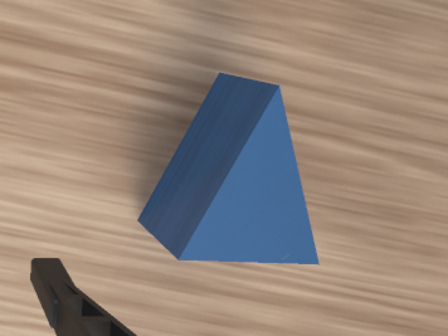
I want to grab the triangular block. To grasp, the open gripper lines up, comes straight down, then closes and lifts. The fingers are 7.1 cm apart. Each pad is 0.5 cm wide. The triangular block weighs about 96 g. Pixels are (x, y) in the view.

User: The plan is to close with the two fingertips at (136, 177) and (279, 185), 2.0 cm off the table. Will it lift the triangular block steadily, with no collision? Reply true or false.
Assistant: true
